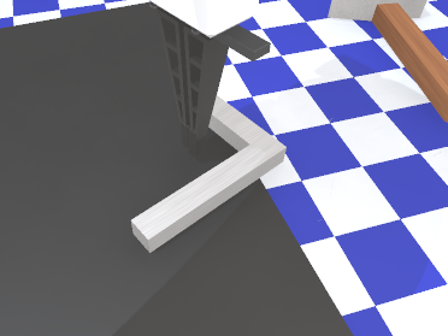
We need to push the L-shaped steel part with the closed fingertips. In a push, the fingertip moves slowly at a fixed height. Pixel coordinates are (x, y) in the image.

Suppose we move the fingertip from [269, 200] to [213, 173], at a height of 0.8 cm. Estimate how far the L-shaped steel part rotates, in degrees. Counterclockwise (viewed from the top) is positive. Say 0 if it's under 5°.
-9
